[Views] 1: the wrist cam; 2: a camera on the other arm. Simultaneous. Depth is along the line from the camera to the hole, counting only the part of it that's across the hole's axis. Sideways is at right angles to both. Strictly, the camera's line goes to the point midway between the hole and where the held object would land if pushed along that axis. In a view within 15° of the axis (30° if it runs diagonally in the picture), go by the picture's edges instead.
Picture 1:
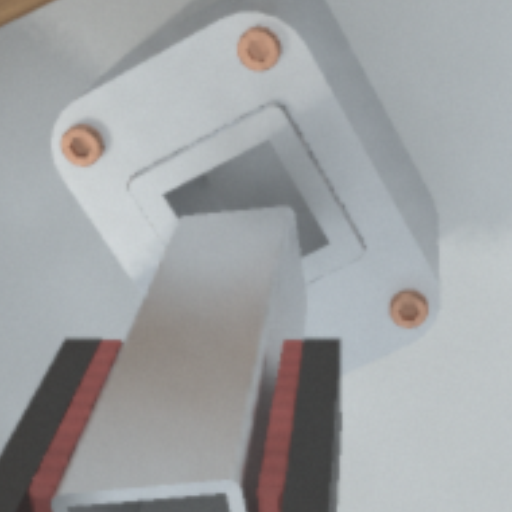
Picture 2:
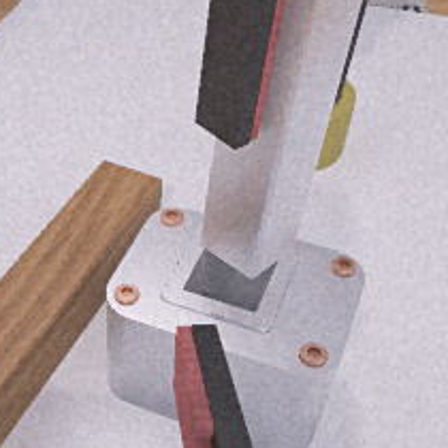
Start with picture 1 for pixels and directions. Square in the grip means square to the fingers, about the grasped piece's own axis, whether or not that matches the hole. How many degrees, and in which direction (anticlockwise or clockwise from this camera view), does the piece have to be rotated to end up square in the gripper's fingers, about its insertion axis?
6°, clockwise

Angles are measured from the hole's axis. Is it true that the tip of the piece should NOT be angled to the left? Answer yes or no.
yes

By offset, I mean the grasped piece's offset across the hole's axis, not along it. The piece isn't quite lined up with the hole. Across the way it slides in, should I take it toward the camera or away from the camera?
toward

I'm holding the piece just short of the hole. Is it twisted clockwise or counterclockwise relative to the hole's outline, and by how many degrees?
Clockwise, 22 degrees.

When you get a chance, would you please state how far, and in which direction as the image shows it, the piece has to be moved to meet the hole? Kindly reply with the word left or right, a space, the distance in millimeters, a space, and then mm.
left 1.8 mm

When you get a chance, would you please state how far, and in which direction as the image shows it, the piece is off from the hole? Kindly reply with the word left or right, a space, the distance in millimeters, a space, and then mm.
right 1.8 mm

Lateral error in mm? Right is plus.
1.8 mm
